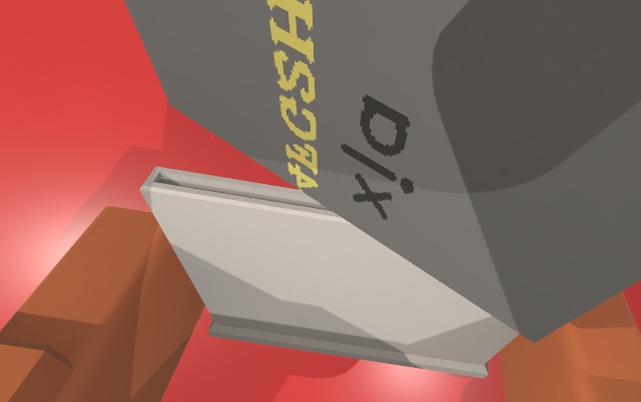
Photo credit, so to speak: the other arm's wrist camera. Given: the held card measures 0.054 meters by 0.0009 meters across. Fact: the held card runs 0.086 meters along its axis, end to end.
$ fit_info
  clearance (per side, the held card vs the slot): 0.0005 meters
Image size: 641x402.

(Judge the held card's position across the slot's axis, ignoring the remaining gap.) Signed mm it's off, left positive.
5.6 mm

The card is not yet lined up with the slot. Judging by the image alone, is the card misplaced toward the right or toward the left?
Toward the left

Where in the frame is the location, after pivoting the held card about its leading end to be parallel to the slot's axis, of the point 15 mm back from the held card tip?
(334, 66)

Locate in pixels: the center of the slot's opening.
(375, 212)

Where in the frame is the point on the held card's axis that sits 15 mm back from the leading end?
(331, 75)

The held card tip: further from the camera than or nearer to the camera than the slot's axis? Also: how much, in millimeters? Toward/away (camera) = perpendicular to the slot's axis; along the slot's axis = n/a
nearer, 1.5 mm

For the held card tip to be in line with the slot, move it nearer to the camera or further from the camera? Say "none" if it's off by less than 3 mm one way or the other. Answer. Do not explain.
none

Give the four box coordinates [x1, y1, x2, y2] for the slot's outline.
[156, 172, 586, 252]

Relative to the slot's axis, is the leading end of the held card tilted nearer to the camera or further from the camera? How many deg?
further, 5 degrees

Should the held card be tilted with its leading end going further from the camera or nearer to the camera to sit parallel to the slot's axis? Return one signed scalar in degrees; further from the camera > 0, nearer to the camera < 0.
-5

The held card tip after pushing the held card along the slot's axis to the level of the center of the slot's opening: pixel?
(329, 215)

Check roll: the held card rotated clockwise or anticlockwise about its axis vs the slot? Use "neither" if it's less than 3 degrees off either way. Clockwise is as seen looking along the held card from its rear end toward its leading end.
clockwise

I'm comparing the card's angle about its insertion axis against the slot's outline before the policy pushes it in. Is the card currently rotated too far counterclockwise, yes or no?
No.
